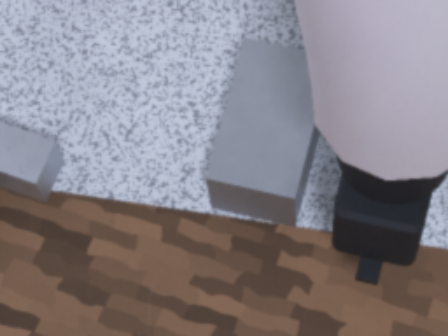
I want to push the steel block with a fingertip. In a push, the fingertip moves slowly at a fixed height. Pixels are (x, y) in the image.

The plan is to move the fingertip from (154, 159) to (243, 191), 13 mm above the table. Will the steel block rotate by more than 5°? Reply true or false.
true

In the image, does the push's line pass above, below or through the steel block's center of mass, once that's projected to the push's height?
Below it

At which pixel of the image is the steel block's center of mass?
(270, 133)

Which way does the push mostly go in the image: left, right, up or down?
right
